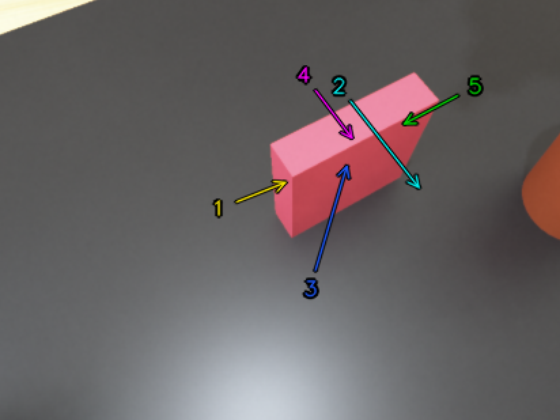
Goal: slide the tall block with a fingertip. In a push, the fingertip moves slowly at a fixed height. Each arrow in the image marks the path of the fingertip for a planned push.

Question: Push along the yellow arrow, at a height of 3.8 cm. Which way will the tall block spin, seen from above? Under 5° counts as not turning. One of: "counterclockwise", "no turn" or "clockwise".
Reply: no turn
